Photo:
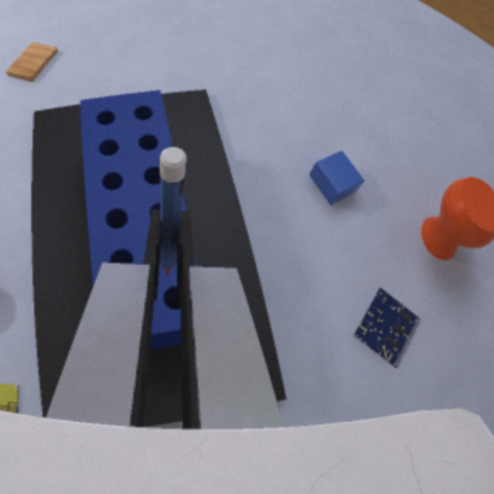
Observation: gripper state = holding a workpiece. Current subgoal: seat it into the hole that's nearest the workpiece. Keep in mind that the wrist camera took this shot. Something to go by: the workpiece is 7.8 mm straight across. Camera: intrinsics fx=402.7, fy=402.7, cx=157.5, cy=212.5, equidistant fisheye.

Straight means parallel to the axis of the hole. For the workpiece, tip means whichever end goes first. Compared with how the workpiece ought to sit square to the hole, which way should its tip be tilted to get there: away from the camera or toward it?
Away from the camera
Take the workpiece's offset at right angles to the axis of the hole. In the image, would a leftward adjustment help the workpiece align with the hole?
No
